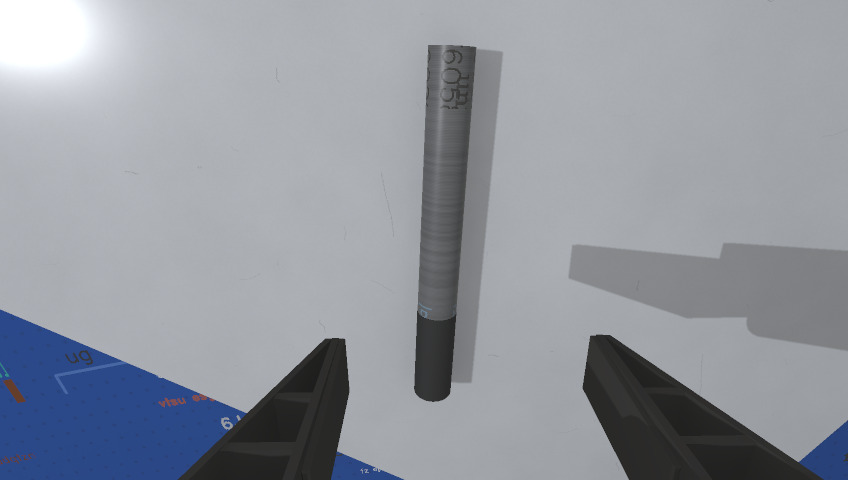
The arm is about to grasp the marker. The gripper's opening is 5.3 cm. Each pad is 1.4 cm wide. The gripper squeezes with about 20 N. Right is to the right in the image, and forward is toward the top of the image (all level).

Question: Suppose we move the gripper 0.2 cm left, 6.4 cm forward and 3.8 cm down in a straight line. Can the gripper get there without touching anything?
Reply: Yes.
